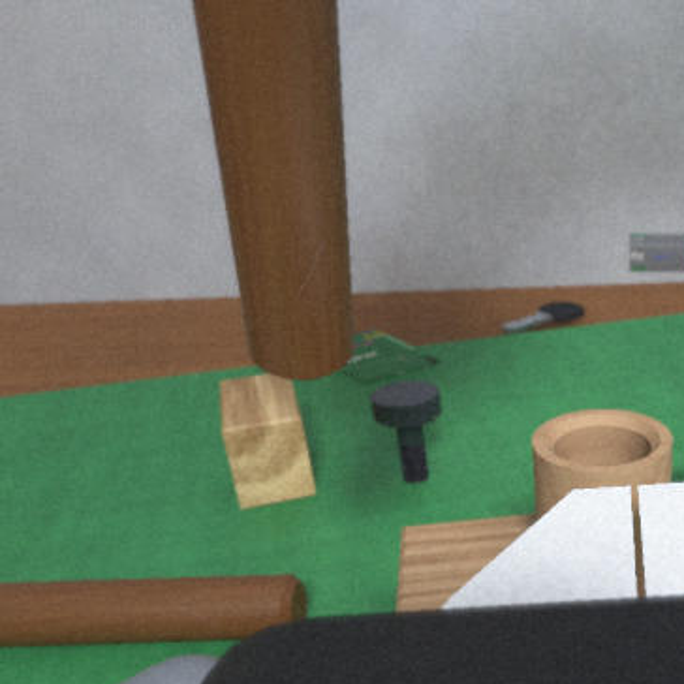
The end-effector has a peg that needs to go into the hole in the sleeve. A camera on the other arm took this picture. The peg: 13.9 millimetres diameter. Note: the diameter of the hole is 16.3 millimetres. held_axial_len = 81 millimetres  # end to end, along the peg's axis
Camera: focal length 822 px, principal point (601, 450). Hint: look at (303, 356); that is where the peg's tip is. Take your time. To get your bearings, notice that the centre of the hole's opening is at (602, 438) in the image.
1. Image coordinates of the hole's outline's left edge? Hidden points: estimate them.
(553, 442)

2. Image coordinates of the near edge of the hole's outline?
(611, 460)

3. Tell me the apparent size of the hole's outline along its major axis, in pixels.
98 px

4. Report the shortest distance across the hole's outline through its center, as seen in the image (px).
43 px

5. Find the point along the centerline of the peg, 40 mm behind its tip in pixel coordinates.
(273, 66)

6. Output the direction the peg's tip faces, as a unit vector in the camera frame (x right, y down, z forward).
[-0.17, 0.70, 0.69]

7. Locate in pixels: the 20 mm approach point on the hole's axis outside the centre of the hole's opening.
(601, 323)

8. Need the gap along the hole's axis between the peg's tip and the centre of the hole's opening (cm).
2.01 cm

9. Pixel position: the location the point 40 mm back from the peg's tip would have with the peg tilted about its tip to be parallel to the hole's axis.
(244, 39)

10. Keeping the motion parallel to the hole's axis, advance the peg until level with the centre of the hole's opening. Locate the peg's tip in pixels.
(326, 480)

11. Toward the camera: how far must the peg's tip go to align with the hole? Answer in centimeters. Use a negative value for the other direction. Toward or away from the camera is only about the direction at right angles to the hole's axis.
-0.58

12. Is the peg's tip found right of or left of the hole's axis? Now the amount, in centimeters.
Left, 4.37 cm

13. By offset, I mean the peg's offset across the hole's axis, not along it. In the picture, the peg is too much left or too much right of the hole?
Too much left

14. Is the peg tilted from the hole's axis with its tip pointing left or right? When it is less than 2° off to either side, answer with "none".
Left

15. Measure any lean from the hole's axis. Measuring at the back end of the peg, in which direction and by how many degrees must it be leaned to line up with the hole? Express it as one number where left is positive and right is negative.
+7°

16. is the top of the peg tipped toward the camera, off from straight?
yes

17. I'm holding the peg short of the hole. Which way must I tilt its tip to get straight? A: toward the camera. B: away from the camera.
A
